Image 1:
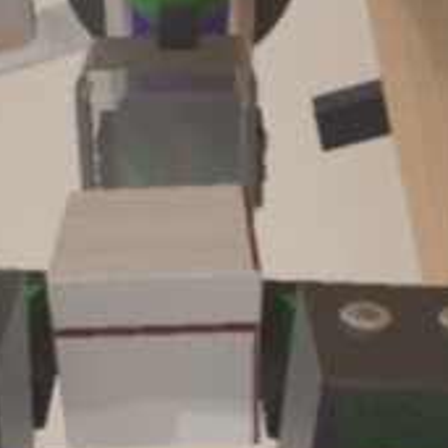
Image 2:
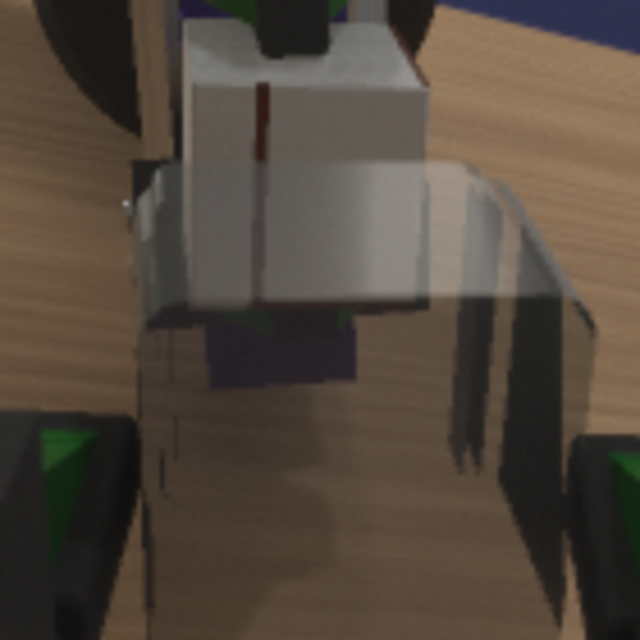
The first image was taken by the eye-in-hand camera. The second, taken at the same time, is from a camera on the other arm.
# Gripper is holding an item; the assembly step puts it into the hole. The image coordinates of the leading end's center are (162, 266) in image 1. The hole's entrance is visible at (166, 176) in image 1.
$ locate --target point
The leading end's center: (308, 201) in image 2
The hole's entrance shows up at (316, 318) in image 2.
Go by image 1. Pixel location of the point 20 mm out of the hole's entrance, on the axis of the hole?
(164, 227)
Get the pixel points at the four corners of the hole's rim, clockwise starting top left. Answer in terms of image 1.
(86, 103), (243, 99), (240, 243), (96, 246)
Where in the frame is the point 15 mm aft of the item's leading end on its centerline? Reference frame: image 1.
(160, 321)
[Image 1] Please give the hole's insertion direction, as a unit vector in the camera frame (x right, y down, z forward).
[0.03, -0.52, 0.85]
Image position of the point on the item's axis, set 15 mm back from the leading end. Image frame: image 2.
(294, 154)
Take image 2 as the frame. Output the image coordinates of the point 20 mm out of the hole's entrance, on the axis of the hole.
(294, 234)
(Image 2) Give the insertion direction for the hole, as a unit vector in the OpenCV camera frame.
[0.13, 0.52, -0.85]
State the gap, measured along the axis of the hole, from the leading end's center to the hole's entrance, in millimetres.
28
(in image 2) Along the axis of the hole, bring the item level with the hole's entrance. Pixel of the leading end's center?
(341, 315)
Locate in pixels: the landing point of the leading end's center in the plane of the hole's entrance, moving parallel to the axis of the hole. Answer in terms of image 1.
(165, 188)
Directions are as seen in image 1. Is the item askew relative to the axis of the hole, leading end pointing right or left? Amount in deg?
0°
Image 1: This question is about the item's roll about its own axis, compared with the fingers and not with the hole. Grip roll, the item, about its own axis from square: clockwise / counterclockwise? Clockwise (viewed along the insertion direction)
Counterclockwise
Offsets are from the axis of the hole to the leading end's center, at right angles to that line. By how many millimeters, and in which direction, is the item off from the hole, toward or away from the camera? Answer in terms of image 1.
2 mm away from the camera
